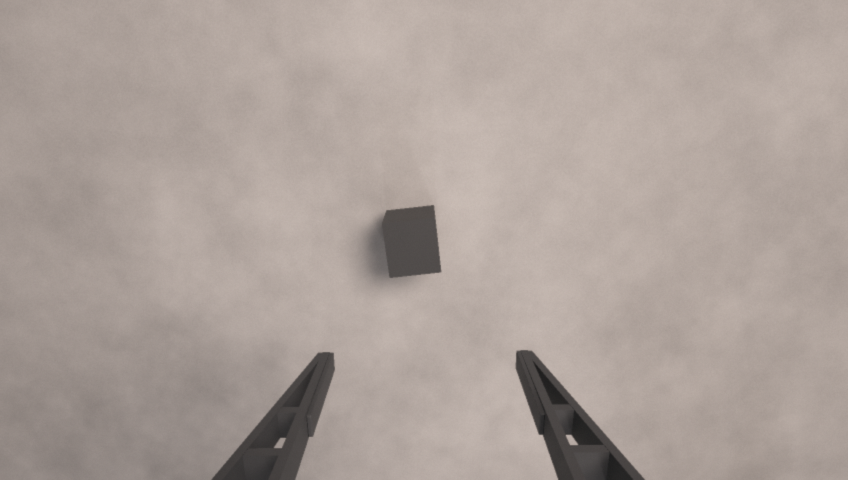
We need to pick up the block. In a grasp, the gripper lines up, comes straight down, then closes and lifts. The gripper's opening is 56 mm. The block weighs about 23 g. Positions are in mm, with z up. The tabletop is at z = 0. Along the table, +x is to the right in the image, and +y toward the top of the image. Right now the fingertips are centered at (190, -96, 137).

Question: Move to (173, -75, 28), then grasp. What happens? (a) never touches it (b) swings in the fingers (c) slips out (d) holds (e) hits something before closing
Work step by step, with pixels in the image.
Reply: Open fingertips: (337, 216) and (445, 215)
Their height above the table: 28 mm
Way in: clear.
The fingers overlap it by 3 mm from their tips.
They meet a corner or a slope.
That's too steep for friction to hold.
Answer: c
